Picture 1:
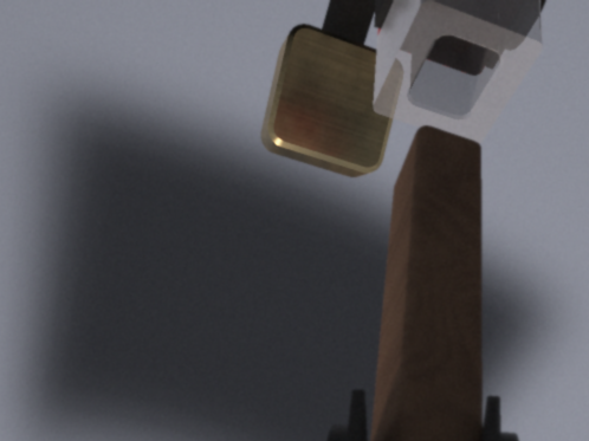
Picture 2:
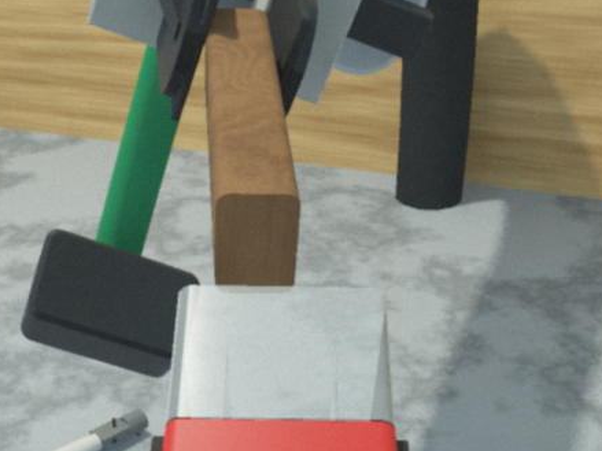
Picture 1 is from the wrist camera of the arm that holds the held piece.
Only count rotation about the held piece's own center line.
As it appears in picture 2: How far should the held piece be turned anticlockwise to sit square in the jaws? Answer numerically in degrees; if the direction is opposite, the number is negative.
-18
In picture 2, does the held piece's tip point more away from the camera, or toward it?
Toward
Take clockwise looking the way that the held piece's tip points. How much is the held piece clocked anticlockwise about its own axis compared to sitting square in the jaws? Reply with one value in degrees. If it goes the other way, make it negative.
-18
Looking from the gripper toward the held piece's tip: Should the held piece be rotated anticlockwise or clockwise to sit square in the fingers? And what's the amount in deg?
18° anticlockwise
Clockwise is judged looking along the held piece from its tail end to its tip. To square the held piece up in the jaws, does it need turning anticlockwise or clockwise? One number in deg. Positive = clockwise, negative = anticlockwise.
-18
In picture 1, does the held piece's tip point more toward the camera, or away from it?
Away
